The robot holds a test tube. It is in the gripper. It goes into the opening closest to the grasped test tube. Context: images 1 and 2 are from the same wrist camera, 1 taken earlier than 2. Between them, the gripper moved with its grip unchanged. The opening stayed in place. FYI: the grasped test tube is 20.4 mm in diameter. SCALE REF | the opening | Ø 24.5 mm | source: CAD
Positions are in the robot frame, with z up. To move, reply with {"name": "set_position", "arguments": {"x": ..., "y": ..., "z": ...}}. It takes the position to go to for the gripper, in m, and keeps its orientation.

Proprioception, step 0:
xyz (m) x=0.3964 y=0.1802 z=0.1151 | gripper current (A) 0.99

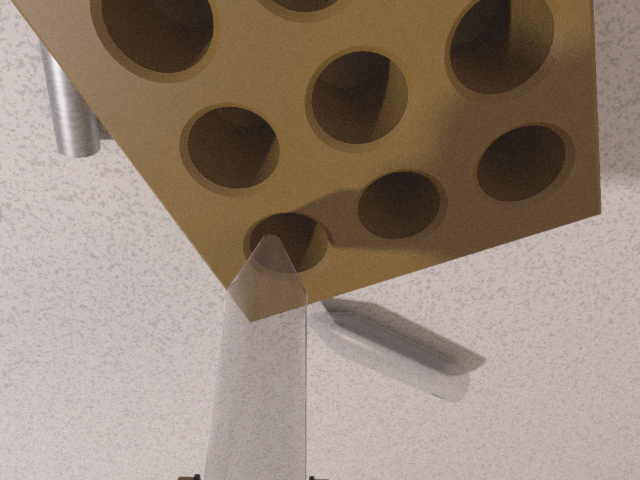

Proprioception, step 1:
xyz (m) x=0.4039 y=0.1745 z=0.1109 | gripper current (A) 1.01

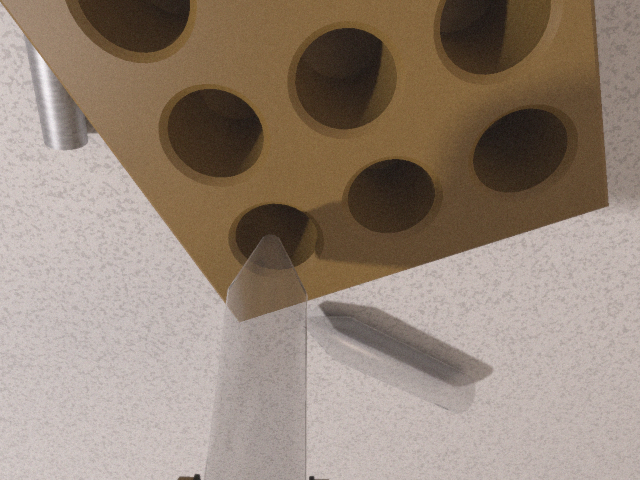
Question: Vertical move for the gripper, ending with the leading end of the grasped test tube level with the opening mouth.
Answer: {"name": "set_position", "arguments": {"x": 0.4039, "y": 0.1745, "z": 0.1058}}
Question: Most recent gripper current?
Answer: 1.01 A
